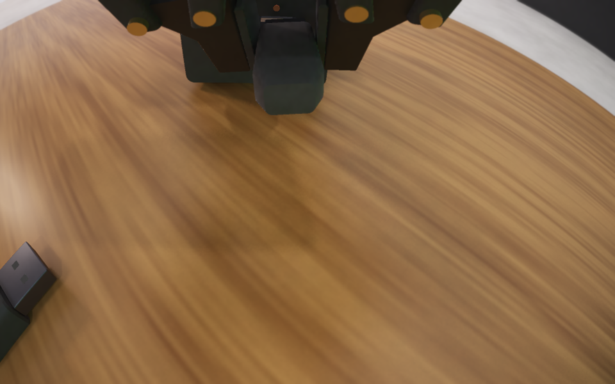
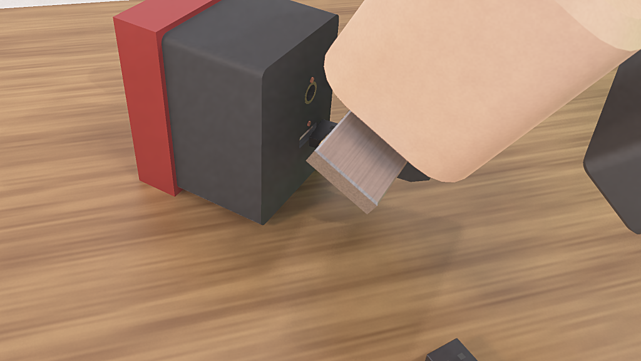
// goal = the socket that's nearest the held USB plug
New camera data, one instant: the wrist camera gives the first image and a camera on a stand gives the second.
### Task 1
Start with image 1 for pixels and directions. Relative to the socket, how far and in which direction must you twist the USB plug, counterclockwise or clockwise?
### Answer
Twist it 4° clockwise.
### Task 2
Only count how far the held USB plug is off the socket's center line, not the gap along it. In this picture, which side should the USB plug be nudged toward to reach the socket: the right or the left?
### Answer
It should be nudged toward the left.
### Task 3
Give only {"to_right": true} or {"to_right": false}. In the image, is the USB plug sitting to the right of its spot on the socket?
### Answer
{"to_right": true}
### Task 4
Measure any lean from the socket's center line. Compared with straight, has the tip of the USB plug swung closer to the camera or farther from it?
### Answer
farther
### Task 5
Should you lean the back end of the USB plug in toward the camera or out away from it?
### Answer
away
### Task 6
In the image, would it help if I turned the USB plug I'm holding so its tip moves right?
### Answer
Yes
